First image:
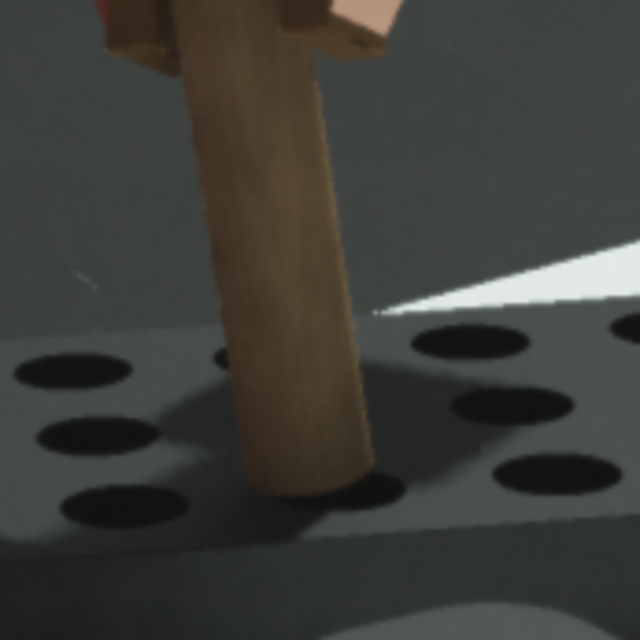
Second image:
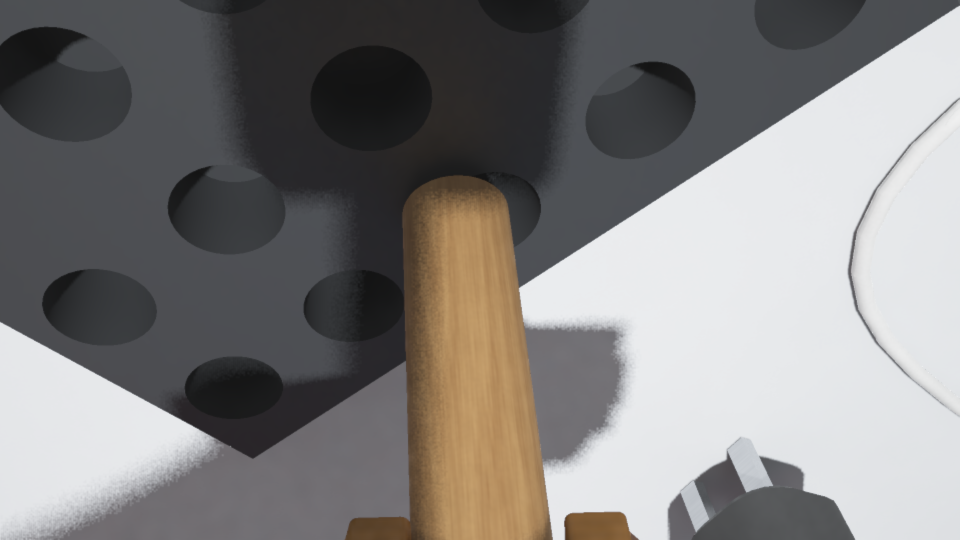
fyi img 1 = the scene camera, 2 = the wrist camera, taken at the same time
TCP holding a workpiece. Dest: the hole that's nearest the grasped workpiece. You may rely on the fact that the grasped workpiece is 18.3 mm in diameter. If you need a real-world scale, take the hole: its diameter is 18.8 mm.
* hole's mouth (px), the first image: (340, 490)
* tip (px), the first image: (309, 470)
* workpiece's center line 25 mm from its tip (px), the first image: (285, 310)
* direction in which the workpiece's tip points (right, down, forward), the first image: [0.20, 0.88, 0.44]
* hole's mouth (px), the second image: (488, 215)
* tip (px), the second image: (455, 214)
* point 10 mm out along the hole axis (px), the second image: (499, 252)
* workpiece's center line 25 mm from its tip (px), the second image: (464, 329)
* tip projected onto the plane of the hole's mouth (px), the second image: (454, 209)
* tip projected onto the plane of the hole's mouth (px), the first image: (309, 479)
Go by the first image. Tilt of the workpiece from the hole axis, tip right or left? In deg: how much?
8 degrees right
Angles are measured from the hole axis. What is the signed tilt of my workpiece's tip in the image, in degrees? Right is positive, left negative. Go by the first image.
8°
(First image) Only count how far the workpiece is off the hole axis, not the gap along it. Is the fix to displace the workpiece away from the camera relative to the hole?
No
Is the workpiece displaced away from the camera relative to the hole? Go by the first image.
Yes
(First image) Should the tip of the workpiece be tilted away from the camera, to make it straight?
No
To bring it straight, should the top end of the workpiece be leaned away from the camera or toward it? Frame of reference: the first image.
Lean it 3 degrees away from the camera.
